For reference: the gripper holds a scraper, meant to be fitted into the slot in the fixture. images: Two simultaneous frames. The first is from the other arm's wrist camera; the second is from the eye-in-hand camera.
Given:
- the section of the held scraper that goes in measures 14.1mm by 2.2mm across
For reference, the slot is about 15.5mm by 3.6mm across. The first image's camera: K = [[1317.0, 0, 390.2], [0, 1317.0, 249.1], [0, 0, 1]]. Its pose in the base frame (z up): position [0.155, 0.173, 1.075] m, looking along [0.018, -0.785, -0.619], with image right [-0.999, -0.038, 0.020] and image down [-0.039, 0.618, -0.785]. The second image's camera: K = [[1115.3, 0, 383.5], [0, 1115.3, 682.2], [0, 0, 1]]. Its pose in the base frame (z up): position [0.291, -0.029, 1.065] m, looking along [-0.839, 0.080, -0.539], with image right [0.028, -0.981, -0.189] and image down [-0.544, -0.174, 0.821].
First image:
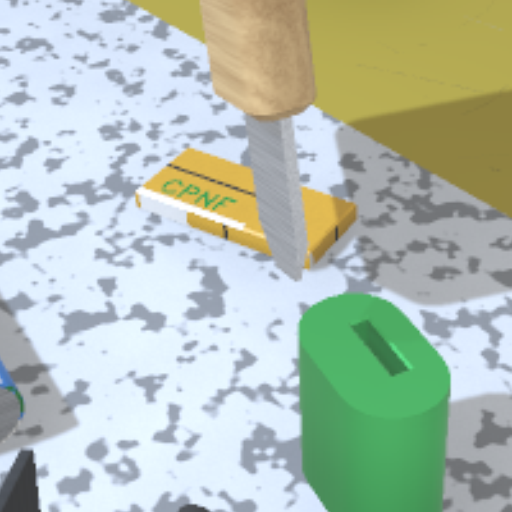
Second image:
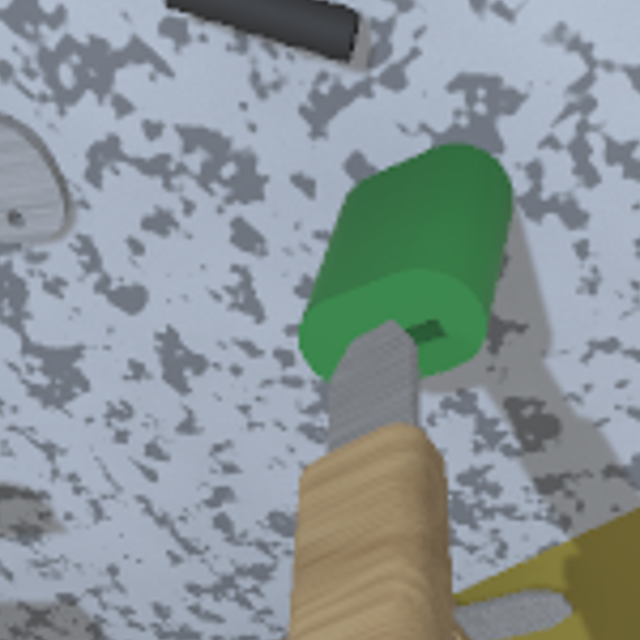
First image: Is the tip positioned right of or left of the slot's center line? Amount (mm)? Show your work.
Tip at (288, 273), slot at (379, 345)
Gap along the axis ≈ 17.6 mm
Pushed straight in, it lands at (291, 347)
Its miss has a component of 88.2 px left
Scale that way ≈ 5.46 px/mm
Offset = 88.2 / 5.46 = 16.2 mm
Final answer: Left, 16.2 mm
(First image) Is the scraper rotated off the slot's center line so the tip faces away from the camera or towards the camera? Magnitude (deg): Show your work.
If it were straight, the scraper would be seen about 51° from end-on
It's seen about 62° from end-on
Its tail end leans 62 - 51 = 11° away from the camera, so its tip points towards the camera
Final answer: Towards, 11°
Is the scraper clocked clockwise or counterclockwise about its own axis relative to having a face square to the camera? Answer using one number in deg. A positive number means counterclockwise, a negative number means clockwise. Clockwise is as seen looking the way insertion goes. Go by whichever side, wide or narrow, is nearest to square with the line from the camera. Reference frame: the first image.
24
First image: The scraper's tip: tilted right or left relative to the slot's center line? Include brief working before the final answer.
Tip at (288, 273)
30 mm back along its center line: (267, 112)
If it were straight, that would be at (283, 128)
The difference has a component of 17.6 px left
At about 6.18 px/mm, that's 17.6 / 6.18 = 2.8 mm
Its tail end leans asin(2.8 / 30) = 5° that way, so its tip points right
Final answer: Right
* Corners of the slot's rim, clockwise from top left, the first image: (350, 323), (367, 317), (409, 367), (392, 374)
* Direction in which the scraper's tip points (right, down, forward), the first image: [0.08, 0.89, 0.46]
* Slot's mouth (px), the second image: (401, 342)
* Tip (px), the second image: (373, 332)
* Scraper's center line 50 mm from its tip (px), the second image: (371, 563)
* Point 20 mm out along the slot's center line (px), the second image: (379, 422)
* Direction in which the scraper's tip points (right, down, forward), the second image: [0.00, -0.77, 0.63]
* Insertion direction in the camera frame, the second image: [0.19, -0.82, 0.54]
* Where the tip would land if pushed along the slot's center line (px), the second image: (395, 261)
